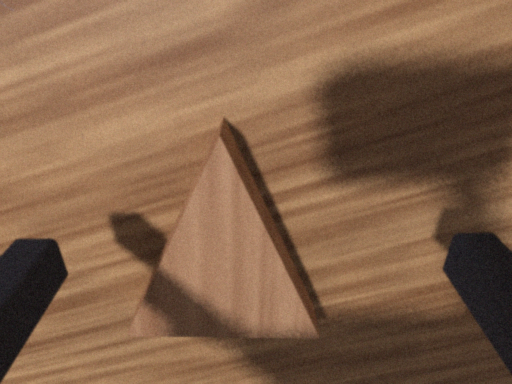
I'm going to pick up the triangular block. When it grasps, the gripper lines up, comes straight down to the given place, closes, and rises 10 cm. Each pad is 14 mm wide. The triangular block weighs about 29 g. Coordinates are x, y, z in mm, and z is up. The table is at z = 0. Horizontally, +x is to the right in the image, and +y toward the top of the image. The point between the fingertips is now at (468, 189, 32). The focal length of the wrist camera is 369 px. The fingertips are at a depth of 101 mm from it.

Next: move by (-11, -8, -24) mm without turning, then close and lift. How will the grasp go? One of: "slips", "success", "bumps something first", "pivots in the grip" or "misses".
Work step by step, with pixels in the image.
Open fingertips: (70, 227) and (376, 223)
Their height above the table: 7 mm
Way in: clear.
The fingers overlap it by 9 mm from their tips.
Width at the pads: 36 mm
Once gripped, the pads press on it about 25° from head-on.
Weight: about 29 g
Center of mass: (224, 268), 18 mm horizontally from the middle of where it's gripped
The pads can hold that.
Answer: success
